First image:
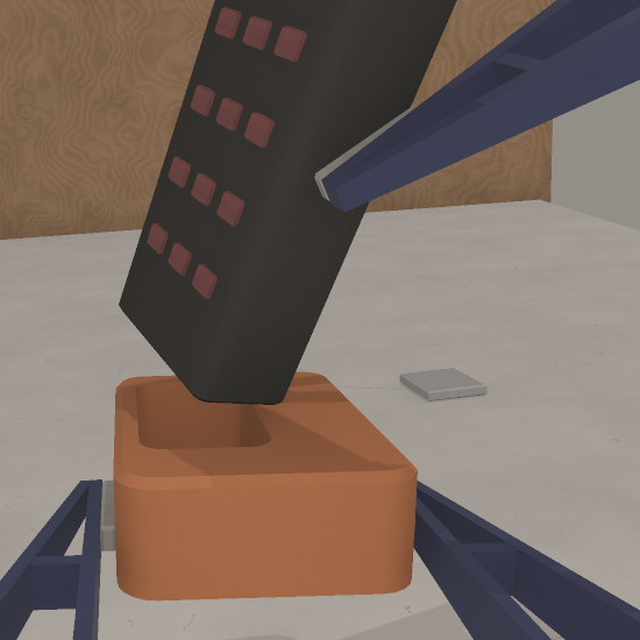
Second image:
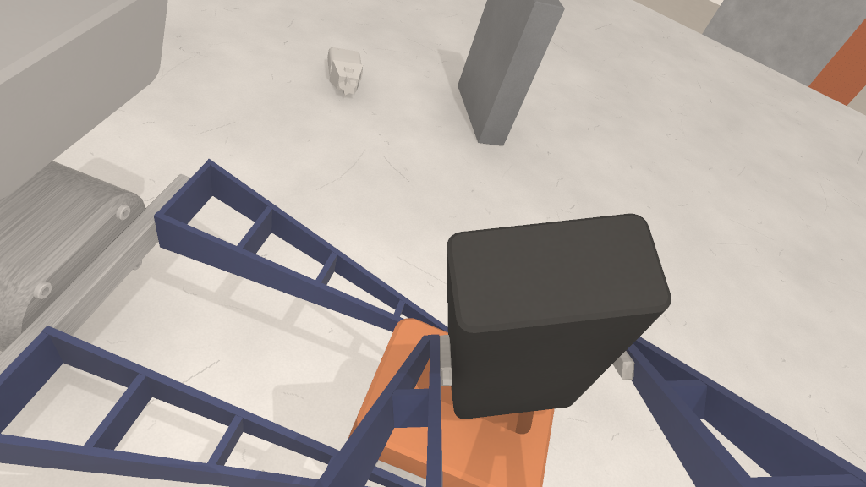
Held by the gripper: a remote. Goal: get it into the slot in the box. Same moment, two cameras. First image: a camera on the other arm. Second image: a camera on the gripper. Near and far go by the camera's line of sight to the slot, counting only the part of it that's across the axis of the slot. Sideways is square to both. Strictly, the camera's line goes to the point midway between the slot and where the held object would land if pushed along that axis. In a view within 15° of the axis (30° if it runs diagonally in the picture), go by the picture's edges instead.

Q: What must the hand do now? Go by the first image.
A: Tilt the remote's back end 19° to the left and 11° away from the viewer, pivoting on its tip. Turn it 25° clockwise, as seen from its back end. Move the remote 0.0069 m toward the viewer. Then guide it straight in.

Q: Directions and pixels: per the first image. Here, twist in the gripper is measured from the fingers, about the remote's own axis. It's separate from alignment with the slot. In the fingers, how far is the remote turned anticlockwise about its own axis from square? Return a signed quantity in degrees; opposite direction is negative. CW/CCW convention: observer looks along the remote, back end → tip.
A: 5

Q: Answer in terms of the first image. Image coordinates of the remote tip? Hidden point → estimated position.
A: (194, 352)

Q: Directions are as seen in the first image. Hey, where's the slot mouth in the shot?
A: (195, 410)

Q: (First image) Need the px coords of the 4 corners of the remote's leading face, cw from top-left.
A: (118, 306), (191, 313), (281, 405), (198, 402)

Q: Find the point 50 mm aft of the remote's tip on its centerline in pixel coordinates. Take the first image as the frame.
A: (299, 68)

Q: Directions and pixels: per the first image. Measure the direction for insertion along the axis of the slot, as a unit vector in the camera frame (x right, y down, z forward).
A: [0.03, 0.98, 0.21]

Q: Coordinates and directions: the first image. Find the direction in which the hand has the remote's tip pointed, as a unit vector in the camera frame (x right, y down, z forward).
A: [-0.29, 0.87, 0.39]

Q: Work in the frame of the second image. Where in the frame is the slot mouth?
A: (479, 384)

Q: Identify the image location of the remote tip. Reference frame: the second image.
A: (510, 382)

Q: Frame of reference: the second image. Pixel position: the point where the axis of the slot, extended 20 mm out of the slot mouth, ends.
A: (502, 352)

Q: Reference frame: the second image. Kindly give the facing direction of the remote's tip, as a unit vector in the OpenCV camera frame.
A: [0.03, 0.45, 0.89]

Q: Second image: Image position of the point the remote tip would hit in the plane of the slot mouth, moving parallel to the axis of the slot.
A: (499, 394)

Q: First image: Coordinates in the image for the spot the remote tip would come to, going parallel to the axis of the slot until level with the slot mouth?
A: (194, 399)
